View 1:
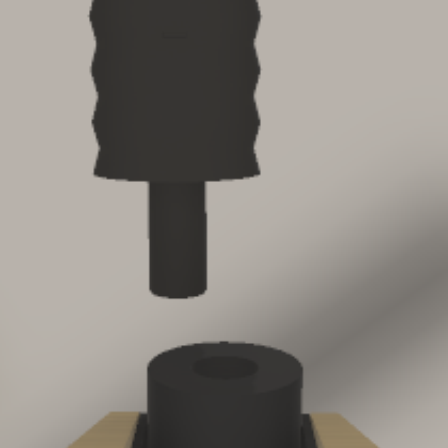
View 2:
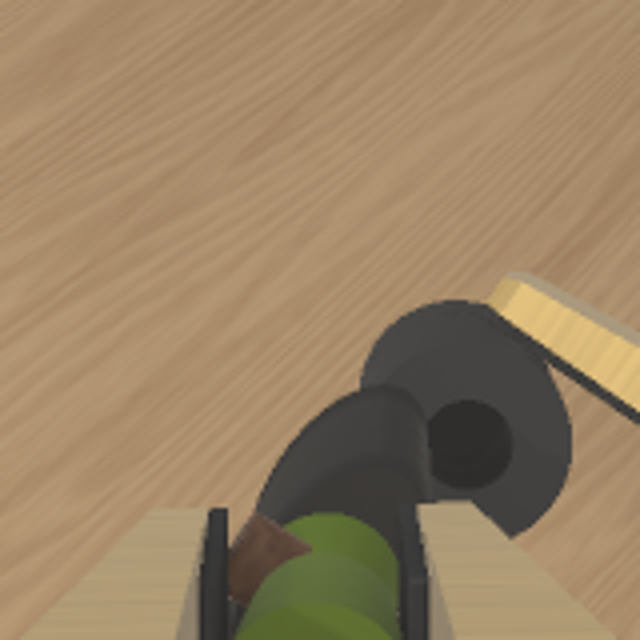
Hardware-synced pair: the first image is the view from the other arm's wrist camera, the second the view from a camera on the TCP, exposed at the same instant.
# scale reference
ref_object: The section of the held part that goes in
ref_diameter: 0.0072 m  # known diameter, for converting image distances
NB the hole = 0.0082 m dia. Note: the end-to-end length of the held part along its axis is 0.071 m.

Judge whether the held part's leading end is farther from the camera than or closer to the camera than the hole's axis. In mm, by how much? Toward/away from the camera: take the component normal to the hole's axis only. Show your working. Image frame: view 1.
View 1: leading end at (178, 291), hole at (225, 367)
View 2: leading end at (342, 458), hole at (467, 445)
Let g be the gap along the axis, d the offset away from view 1's camera, and s the offset to the right in view 1
s ≈ -5.8 mm
In view 1 it looks 9.5 mm out along the axis: 0.94 g + 0.34 d + 0.01 s = 9.5
In view 2 it looks -1.5 mm out along the axis: 0.21 g - 0.71 d - 0.67 s = -1.5
Solving: g = 6.7 mm, d = 9.6 mm
So: farther, 9.6 mm
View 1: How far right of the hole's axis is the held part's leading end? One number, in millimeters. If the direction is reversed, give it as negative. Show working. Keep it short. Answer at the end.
Leading end at (178, 291), hole at (225, 367)
Gap along the axis ≈ 6.7 mm
Pushed straight in, it lands at (178, 341)
Its miss has a component of 46.8 px left
Scale that way ≈ 8.06 px/mm
Offset = 46.8 / 8.06 = 5.8 mm
So: -5.8
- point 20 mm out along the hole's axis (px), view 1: (226, 206)
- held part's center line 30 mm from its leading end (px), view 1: (175, 51)
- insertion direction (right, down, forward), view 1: [-0.01, 0.96, 0.28]
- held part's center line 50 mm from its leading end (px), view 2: (324, 609)
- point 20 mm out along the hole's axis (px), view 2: (479, 495)
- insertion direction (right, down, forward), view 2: [-0.04, -0.14, 0.99]
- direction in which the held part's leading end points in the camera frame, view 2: [-0.01, -0.14, 0.99]
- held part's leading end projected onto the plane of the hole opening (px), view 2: (341, 442)
